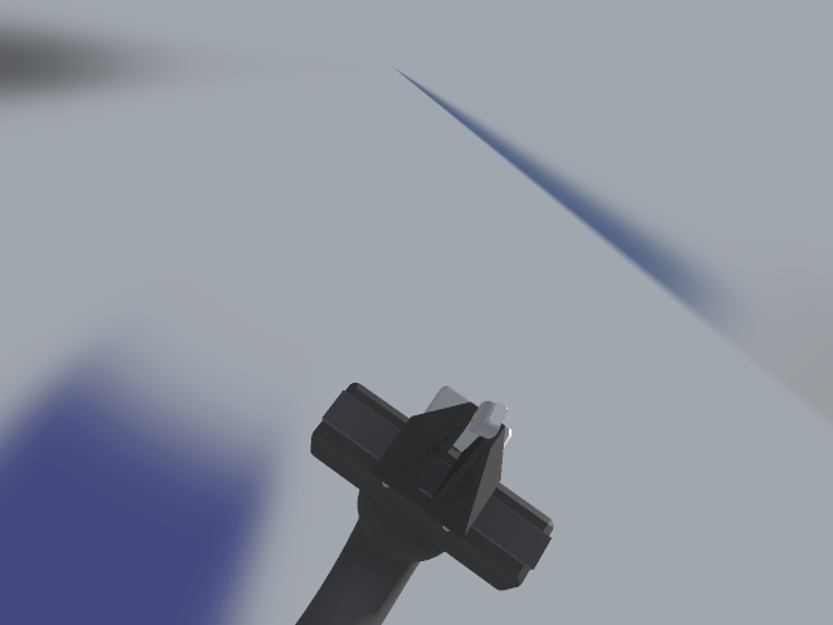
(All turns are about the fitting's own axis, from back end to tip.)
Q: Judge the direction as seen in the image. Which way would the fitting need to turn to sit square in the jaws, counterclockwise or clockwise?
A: clockwise

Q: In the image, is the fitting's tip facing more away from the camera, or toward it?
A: toward
